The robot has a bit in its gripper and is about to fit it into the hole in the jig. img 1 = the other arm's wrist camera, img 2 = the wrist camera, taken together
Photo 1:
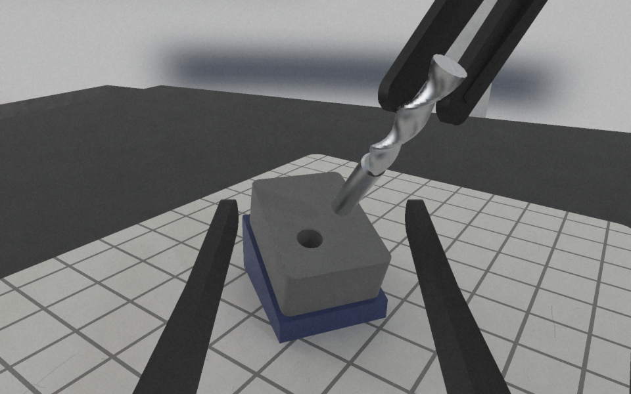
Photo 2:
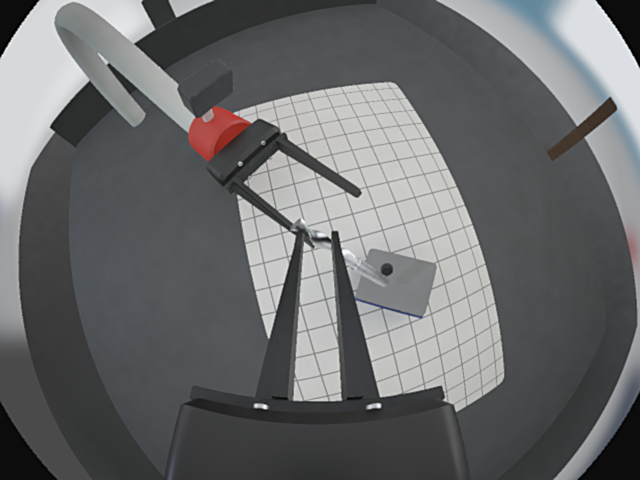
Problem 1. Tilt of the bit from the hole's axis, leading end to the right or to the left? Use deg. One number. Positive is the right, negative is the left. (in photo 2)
+25
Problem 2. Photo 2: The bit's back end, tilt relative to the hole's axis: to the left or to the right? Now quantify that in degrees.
25 degrees left
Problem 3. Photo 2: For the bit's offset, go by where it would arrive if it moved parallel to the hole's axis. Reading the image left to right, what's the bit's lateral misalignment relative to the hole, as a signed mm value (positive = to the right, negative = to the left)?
-3.0 mm
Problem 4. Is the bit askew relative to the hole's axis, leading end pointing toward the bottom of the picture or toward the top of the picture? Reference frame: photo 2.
down
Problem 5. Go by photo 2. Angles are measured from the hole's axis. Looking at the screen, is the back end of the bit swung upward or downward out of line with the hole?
upward
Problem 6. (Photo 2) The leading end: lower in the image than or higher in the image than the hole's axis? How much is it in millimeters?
15.9 mm lower
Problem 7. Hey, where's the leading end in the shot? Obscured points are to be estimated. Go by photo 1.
[341, 206]
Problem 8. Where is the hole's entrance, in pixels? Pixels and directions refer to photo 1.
[310, 237]
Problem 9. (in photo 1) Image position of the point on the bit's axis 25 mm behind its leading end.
[354, 188]
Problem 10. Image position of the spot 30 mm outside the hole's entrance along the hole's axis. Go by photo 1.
[318, 195]
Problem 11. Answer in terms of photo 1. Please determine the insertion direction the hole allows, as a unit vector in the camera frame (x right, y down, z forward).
[-0.15, 0.76, 0.64]
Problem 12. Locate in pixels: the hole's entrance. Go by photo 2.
[386, 269]
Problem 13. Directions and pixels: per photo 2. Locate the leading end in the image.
[384, 282]
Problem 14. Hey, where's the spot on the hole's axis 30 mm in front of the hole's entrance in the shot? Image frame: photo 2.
[386, 264]
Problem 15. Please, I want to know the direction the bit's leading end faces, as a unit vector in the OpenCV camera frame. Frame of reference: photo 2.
[0.67, 0.47, 0.57]
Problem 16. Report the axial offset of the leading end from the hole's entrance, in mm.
17.4
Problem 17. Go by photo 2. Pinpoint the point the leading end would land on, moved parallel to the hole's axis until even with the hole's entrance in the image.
[385, 284]
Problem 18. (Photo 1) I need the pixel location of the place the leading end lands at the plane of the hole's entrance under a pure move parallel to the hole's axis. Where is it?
[335, 230]
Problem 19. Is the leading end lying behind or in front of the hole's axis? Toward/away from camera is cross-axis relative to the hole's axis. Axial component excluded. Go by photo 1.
behind
